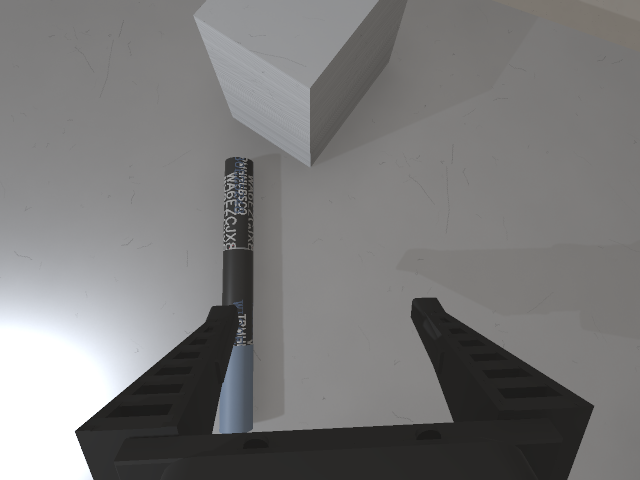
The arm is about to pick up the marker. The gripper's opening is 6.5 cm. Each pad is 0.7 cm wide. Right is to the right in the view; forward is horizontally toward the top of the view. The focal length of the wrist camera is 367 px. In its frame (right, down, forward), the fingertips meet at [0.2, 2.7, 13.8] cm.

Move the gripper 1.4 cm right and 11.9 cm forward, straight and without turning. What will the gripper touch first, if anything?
The block

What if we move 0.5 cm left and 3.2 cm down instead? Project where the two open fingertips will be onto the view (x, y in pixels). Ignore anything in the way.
[240, 315] and [381, 310]

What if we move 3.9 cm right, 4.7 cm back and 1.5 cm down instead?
[341, 438] and [505, 430]

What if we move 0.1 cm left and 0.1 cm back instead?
[236, 318] and [409, 311]

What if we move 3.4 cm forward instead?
[242, 226] and [406, 221]

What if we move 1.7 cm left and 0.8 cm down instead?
[200, 315] and [364, 308]

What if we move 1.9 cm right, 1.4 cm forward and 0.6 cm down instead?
[291, 278] and [452, 273]

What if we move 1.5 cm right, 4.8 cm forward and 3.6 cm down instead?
[286, 217] and [416, 212]
